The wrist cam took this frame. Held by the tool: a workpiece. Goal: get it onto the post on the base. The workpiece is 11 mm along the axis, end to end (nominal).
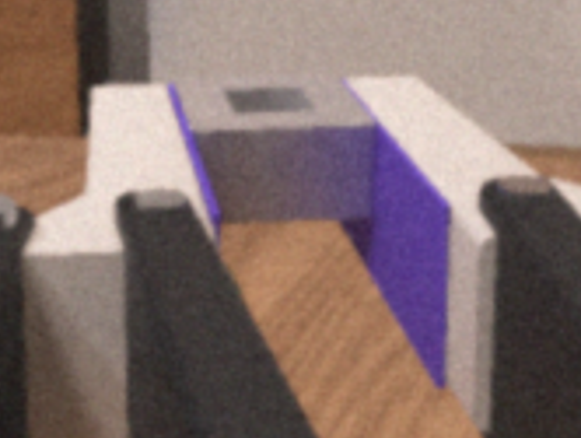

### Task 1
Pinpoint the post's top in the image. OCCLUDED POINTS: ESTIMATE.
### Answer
(202, 265)
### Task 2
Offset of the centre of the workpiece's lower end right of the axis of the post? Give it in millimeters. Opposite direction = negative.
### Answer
8.3
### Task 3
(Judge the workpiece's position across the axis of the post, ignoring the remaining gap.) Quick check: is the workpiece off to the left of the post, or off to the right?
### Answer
It's off to the right.
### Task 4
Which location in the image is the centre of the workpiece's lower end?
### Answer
(268, 188)
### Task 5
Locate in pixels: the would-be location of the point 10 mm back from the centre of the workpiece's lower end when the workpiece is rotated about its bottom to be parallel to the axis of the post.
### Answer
(266, 105)
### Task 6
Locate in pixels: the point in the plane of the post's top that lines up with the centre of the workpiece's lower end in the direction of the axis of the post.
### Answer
(270, 276)
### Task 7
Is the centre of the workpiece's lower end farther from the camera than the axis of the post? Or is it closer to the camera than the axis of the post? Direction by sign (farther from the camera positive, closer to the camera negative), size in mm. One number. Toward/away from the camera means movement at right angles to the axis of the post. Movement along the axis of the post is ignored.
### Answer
-4.6
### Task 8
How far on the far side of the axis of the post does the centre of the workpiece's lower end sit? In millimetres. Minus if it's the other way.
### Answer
-4.6
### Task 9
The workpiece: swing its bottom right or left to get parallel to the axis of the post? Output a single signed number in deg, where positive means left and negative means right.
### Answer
-1
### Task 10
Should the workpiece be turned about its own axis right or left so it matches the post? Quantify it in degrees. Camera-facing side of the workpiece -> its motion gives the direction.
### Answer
1° left
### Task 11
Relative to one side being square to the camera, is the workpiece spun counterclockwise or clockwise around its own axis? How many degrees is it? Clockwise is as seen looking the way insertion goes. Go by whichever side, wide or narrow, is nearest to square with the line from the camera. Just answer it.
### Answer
10° counterclockwise
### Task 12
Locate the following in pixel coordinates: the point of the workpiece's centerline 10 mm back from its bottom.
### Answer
(268, 108)
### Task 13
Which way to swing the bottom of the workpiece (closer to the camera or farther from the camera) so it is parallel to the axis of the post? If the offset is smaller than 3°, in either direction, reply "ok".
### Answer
closer
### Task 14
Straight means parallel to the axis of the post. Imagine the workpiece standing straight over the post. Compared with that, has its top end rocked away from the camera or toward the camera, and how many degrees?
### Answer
Toward the camera, 10 degrees.
